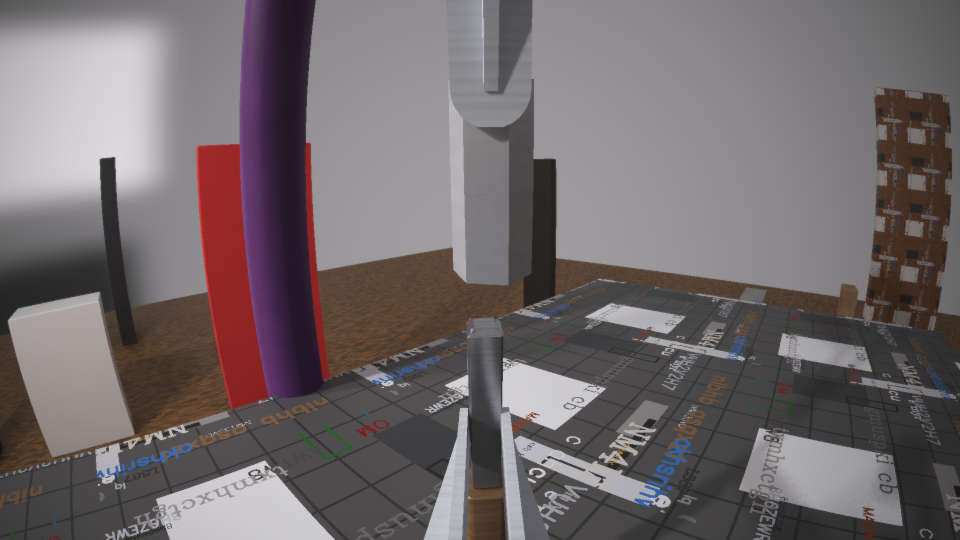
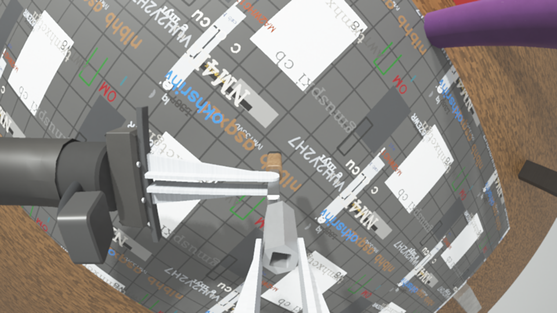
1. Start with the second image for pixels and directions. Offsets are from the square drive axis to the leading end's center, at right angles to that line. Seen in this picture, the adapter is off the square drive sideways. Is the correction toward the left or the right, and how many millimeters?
Toward the left, 4.1 mm
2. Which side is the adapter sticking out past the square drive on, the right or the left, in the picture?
right
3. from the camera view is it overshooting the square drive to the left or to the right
to the right
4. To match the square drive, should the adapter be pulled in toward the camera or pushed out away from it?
Pulled in
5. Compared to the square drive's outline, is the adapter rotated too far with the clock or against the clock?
with
